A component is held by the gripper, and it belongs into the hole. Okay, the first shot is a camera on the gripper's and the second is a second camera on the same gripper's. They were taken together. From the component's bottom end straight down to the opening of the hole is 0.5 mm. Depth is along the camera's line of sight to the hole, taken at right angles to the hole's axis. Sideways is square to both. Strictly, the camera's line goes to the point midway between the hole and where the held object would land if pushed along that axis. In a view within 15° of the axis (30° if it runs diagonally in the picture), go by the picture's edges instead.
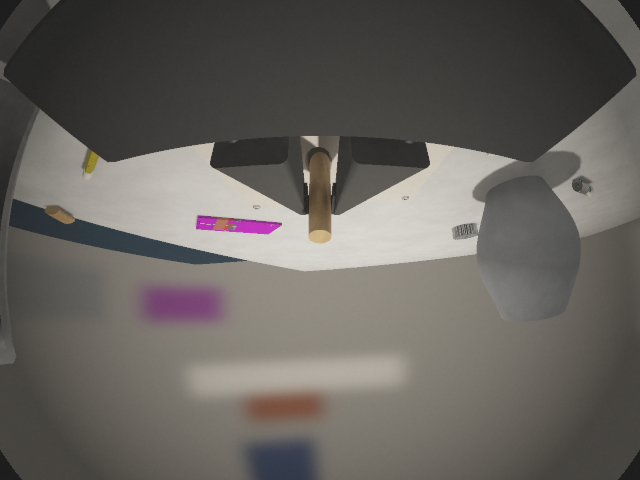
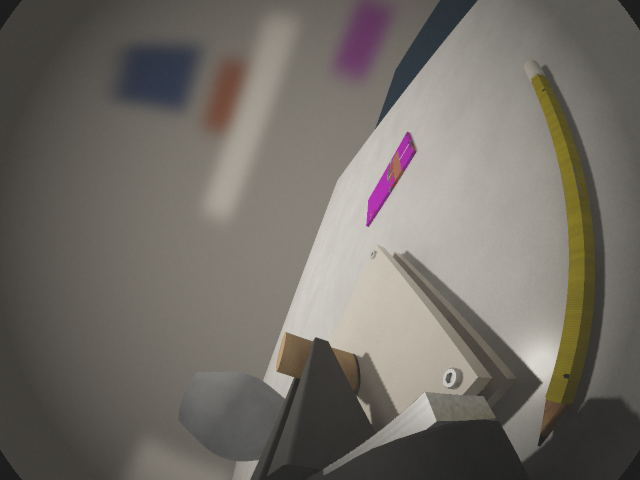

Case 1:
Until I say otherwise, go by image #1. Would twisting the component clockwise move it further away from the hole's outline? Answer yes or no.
Yes
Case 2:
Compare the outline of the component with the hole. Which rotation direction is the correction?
Counterclockwise
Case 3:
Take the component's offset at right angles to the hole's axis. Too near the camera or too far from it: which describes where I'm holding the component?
Too far from it.
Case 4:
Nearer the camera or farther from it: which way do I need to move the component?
Nearer the camera.
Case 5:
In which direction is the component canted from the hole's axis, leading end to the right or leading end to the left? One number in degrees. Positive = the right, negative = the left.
3
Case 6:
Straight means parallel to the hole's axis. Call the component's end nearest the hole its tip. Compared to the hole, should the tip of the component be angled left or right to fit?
Left.
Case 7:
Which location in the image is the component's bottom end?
(319, 166)
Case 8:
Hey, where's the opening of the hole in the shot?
(318, 163)
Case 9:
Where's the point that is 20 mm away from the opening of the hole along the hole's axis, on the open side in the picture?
(321, 202)
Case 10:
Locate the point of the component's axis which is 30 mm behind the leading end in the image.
(319, 225)
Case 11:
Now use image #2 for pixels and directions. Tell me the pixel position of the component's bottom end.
(351, 371)
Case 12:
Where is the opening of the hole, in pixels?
(353, 374)
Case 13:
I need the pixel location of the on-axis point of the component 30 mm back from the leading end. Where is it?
(292, 354)
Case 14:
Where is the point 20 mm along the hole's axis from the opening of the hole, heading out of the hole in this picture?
(313, 364)
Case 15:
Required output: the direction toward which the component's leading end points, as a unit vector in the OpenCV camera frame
[0.91, 0.39, 0.12]
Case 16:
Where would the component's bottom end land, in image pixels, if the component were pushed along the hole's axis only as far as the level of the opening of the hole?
(352, 371)
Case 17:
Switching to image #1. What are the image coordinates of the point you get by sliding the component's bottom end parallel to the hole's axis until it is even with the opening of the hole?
(319, 165)
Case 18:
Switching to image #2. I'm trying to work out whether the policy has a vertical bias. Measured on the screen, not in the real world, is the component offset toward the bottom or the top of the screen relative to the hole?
Top
